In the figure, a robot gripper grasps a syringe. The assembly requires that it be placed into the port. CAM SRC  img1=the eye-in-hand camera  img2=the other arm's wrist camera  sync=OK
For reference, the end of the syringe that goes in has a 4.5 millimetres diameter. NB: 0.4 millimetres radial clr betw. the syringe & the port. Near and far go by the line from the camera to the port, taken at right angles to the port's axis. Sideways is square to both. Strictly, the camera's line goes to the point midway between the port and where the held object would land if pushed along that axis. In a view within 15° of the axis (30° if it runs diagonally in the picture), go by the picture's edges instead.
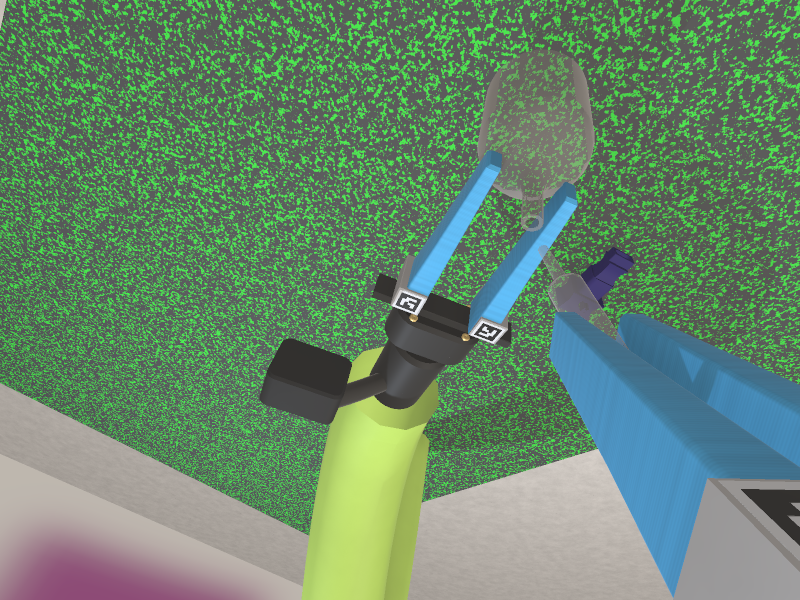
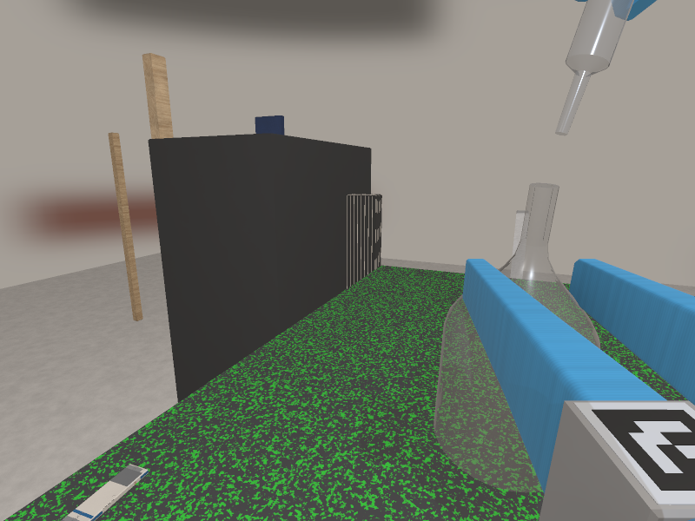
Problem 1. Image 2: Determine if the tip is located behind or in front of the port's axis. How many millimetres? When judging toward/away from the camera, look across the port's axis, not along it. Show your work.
Image 2: tip at [561, 133], port at [544, 185]
Image 1: tip at [542, 248], port at [532, 223]
Let g be the gap along the axis, d the offset away from image 2's camera, and s the offset to the right in image 2
s ≈ 2.0 mm
In image 2 it looks 16.0 mm out along the axis: 0.99 g + 0.16 d = 16.0
In image 1 it looks 4.0 mm across the axis (right is positive): 0.84 d + 0.55 s = 4.0
Solving: g = 15.6 mm, d = 3.5 mm
Answer: 3.5 mm behind

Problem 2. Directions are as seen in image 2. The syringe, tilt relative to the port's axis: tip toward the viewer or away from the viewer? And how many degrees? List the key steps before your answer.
If it were straight, the syringe would be seen about 87° from end-on
It's seen about 105° from end-on
Its rear end leans 105 - 87 = 18° away from the viewer, so its tip points toward the viewer
Answer: 18 degrees toward

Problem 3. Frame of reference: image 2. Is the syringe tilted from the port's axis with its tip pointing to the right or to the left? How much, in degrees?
9 degrees left

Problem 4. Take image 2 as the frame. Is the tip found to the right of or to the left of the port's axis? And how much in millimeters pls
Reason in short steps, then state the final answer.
Tip at [561, 133], port at [544, 185]
Gap along the axis ≈ 15.6 mm
Pushed straight in, it lands at [551, 184]
Its miss has a component of 6.8 px to the right
Scale that way ≈ 3.44 px/mm
Offset = 6.8 / 3.44 = 2.0 mm
Answer: 2.0 mm right
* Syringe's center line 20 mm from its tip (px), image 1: [563, 284]
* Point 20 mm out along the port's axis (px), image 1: [531, 257]
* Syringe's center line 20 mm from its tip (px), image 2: [585, 68]
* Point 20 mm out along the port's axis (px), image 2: [556, 119]
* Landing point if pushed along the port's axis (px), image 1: [542, 222]
